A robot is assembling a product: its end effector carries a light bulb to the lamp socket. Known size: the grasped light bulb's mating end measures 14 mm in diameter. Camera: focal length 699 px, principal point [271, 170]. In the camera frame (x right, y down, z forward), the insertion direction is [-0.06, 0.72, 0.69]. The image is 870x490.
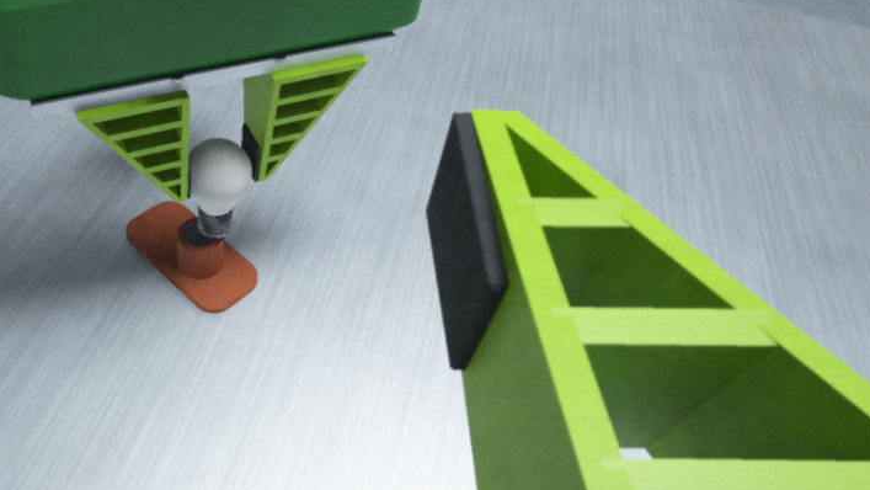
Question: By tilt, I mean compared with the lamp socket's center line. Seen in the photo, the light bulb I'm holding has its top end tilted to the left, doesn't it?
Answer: No
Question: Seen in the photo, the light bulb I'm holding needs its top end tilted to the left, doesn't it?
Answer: Yes
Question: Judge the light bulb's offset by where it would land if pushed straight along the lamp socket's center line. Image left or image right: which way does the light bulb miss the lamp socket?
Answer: Image right
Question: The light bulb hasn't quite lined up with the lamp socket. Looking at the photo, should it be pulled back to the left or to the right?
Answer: It should be pulled back to the left.
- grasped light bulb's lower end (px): [214, 226]
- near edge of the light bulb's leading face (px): [214, 238]
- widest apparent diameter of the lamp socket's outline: 36 px
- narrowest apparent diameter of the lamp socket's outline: 27 px
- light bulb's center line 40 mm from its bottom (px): [218, 151]
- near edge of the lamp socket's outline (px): [200, 247]
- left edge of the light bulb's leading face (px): [197, 225]
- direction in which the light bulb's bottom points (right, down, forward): [-0.10, 0.73, 0.67]
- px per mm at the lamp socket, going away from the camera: 1.9
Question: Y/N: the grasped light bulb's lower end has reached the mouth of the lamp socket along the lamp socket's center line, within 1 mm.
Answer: no
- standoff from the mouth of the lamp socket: 4.8 mm
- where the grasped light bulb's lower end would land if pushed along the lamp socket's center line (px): [214, 233]
